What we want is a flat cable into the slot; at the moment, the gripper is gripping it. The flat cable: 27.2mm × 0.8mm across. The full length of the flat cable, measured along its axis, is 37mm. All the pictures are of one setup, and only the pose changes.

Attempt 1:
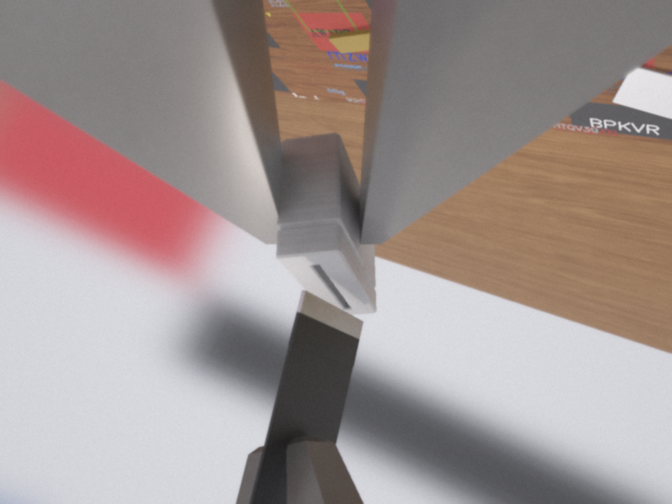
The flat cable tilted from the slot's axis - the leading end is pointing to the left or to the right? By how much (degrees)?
right, 13°
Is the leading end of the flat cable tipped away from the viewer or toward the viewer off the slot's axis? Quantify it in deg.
toward, 8°
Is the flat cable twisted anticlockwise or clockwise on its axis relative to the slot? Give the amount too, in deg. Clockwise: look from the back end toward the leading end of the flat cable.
anticlockwise, 11°
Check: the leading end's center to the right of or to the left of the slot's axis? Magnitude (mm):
right, 0.5 mm
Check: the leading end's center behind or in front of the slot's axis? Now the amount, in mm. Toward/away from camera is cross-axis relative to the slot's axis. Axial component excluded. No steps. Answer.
behind, 2.2 mm
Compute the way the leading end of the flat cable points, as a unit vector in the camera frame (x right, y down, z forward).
[0.23, -0.95, 0.23]

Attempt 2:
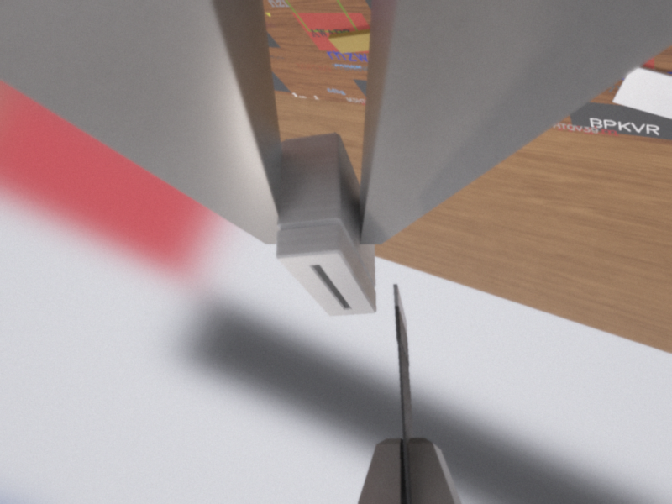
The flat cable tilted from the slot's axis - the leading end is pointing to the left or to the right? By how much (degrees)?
left, 1°
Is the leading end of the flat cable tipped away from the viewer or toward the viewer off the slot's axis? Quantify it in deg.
toward, 1°
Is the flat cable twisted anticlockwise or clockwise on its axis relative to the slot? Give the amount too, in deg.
clockwise, 3°
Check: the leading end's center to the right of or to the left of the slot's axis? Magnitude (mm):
right, 13.1 mm
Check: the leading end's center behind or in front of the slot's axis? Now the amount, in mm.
behind, 3.8 mm
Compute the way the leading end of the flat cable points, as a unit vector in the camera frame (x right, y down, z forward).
[-0.02, -0.93, 0.37]

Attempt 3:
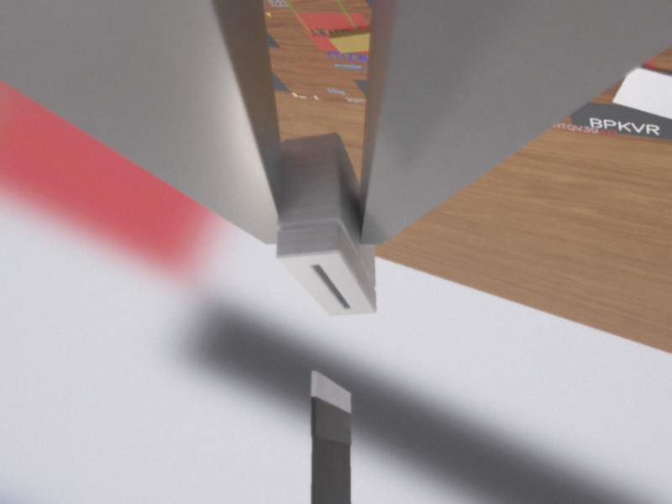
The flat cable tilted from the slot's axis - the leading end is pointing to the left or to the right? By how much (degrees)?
0°
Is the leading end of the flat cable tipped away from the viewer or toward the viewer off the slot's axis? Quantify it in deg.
0°
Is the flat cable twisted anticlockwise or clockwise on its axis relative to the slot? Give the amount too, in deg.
0°
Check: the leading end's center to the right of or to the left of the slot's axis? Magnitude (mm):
0.0 mm
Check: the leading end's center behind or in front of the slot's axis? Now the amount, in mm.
0.0 mm
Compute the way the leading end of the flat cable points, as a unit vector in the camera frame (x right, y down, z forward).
[0.00, -0.93, 0.38]

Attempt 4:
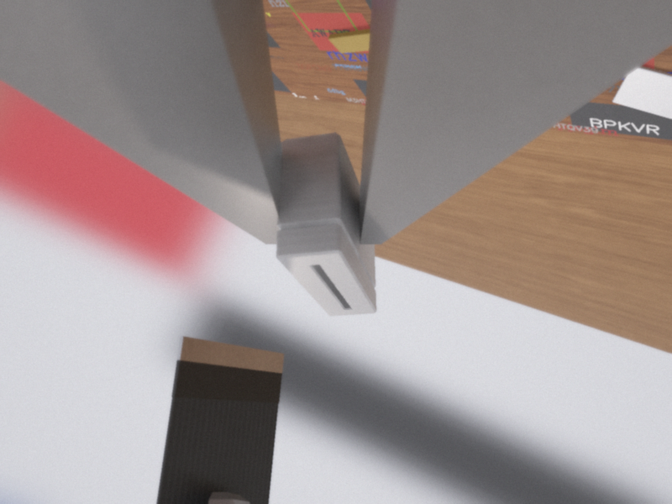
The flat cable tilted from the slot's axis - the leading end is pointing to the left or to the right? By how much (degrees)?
right, 4°
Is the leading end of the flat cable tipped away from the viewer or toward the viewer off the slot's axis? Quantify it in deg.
toward, 7°
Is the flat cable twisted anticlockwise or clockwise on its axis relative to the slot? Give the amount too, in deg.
anticlockwise, 20°
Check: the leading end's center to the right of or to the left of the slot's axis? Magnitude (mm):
left, 18.0 mm
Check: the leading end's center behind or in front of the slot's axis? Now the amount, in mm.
behind, 2.5 mm
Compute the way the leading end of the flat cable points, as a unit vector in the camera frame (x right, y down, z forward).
[0.07, -0.96, 0.26]

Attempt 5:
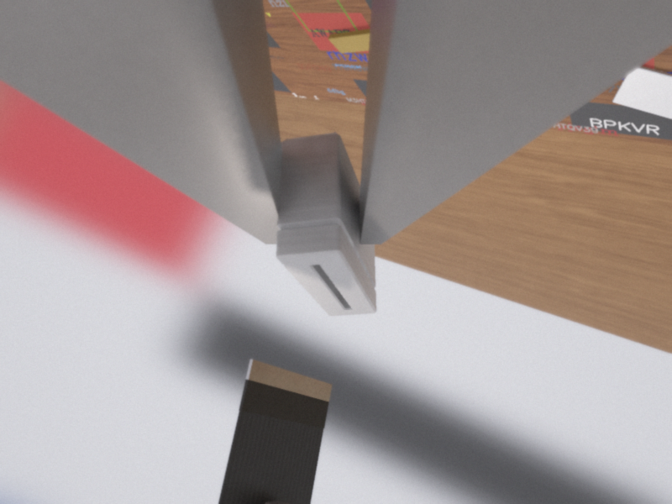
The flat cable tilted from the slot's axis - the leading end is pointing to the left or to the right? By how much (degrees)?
right, 10°
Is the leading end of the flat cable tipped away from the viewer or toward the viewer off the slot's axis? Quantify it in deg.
toward, 4°
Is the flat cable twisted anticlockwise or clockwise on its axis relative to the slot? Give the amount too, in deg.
anticlockwise, 22°
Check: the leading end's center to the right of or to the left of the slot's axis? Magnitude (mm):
left, 7.8 mm
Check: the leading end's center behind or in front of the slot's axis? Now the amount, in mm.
behind, 18.8 mm
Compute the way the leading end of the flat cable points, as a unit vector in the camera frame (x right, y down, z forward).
[0.17, -0.93, 0.32]

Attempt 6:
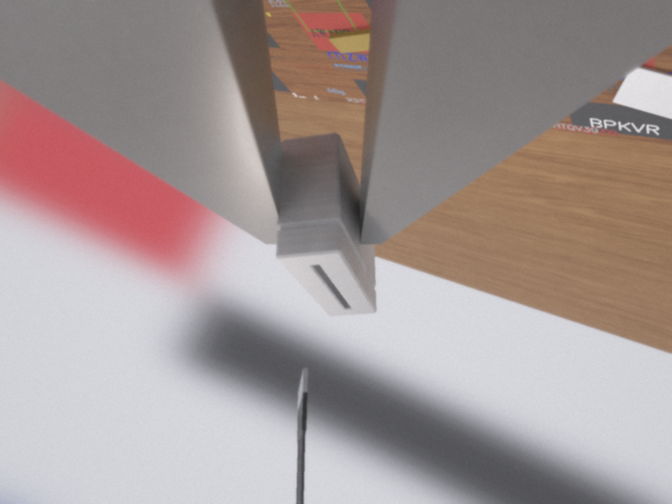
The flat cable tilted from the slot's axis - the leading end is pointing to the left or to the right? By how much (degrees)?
0°
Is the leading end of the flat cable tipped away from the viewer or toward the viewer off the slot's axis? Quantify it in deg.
away, 1°
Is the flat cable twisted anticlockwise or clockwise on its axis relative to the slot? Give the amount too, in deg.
clockwise, 19°
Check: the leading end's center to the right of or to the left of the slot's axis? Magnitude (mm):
left, 5.8 mm
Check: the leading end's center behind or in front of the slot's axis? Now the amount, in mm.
behind, 4.8 mm
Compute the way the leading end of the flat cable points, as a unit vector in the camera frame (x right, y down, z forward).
[0.00, -0.92, 0.39]

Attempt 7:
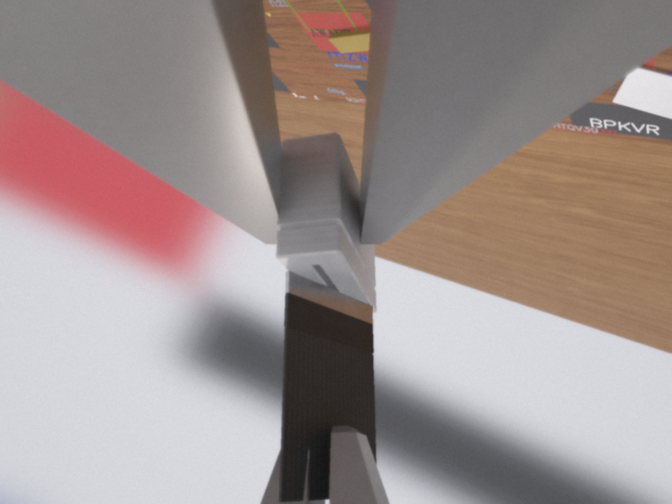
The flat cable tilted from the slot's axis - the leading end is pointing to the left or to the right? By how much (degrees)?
0°
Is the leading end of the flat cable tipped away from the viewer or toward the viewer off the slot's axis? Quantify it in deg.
0°
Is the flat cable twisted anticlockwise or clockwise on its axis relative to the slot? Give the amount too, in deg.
anticlockwise, 23°
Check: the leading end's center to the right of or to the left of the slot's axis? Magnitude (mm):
0.0 mm
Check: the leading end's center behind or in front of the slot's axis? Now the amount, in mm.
in front, 0.2 mm
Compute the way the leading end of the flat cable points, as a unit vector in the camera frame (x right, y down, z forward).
[0.00, -0.93, 0.38]

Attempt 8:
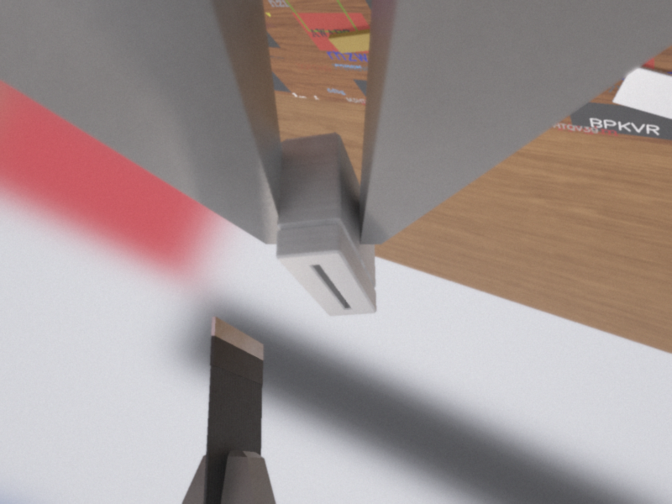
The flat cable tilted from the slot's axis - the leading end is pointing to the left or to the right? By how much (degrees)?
left, 2°
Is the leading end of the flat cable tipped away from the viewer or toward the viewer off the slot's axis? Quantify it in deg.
away, 1°
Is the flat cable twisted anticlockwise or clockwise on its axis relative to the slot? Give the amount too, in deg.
anticlockwise, 1°
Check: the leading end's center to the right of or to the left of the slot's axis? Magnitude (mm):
left, 19.2 mm
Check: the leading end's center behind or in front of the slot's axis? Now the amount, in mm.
behind, 22.8 mm
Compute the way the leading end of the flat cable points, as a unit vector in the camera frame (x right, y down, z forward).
[-0.04, -0.92, 0.39]
